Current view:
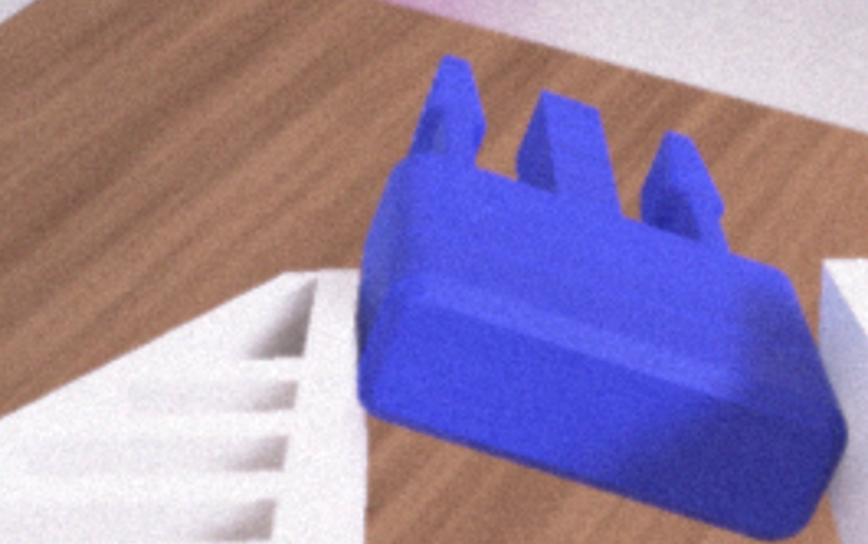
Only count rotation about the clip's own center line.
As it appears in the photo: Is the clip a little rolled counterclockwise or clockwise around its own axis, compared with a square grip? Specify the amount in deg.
clockwise, 21 degrees
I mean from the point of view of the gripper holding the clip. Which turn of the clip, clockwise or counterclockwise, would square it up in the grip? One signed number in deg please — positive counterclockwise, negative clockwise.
21
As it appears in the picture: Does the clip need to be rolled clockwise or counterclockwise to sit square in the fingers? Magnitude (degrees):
counterclockwise, 21 degrees
